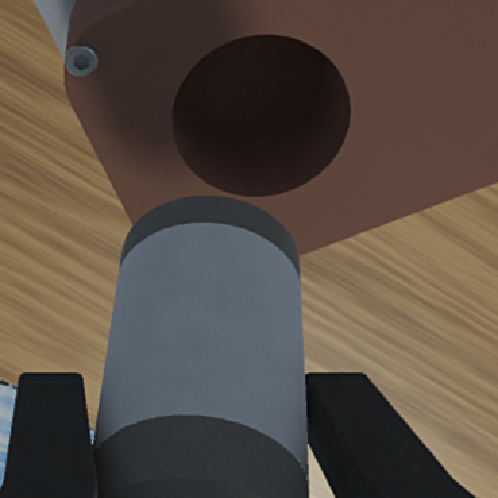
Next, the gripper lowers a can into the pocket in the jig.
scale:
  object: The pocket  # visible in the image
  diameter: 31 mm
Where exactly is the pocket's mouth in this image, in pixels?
[260, 118]
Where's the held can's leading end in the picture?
[209, 256]
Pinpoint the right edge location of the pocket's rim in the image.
[349, 97]
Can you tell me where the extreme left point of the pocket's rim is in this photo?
[174, 138]
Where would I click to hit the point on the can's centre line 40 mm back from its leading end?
[199, 444]
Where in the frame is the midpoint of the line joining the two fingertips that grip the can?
[191, 401]
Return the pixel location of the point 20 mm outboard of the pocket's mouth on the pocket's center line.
[276, 167]
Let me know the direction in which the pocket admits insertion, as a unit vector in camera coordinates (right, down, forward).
[0.08, -0.44, 0.90]
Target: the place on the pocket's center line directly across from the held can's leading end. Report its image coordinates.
[273, 159]
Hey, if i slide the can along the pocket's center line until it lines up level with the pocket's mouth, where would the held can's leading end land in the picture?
[201, 209]
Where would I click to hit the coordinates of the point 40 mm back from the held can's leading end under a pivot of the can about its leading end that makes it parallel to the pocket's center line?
[233, 402]
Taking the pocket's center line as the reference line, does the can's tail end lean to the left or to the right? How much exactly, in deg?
left, 9 degrees
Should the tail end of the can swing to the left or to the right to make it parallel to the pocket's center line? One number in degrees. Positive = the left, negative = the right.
-9
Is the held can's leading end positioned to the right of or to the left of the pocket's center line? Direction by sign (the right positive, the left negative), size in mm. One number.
-14
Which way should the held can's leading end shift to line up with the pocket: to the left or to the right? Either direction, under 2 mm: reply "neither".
right
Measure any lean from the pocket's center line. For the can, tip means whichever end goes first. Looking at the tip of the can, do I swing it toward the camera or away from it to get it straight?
Away
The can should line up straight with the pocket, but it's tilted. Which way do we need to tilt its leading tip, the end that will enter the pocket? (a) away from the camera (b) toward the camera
a
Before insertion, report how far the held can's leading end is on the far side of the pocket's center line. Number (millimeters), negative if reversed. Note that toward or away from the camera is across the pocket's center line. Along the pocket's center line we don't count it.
15
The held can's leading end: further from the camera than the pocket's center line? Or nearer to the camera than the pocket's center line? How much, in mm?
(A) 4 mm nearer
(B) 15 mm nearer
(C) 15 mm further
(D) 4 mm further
C
